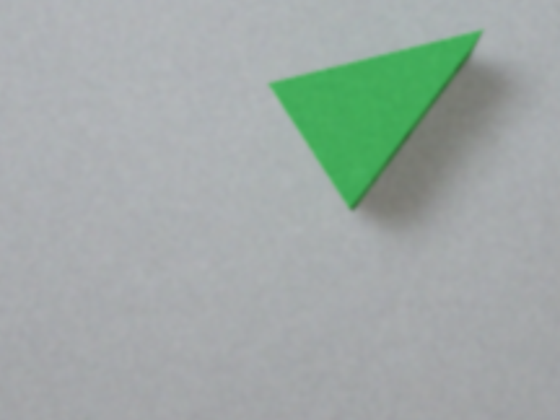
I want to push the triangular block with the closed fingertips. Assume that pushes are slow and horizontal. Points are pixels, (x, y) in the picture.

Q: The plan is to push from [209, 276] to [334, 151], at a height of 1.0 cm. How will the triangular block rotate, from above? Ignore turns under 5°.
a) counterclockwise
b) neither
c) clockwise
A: b
